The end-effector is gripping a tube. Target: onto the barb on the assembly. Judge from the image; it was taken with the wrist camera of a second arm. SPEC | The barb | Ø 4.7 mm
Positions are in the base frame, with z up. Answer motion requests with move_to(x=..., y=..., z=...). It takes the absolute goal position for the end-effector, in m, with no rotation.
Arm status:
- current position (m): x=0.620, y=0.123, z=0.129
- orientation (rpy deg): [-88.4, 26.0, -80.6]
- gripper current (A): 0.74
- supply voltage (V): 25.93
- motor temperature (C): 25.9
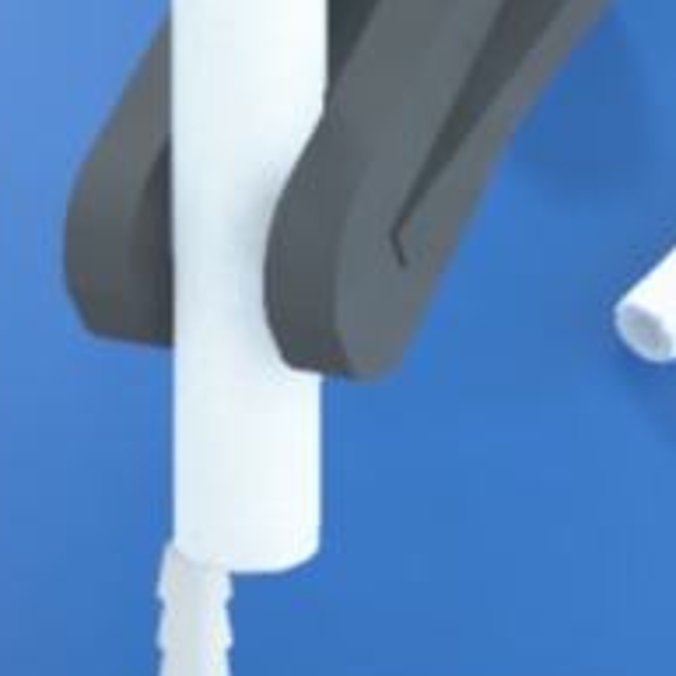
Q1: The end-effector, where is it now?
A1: x=0.620, y=0.123, z=0.129
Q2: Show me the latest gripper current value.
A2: 0.74 A
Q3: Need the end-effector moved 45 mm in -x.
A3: move_to(x=0.575, y=0.123, z=0.129)
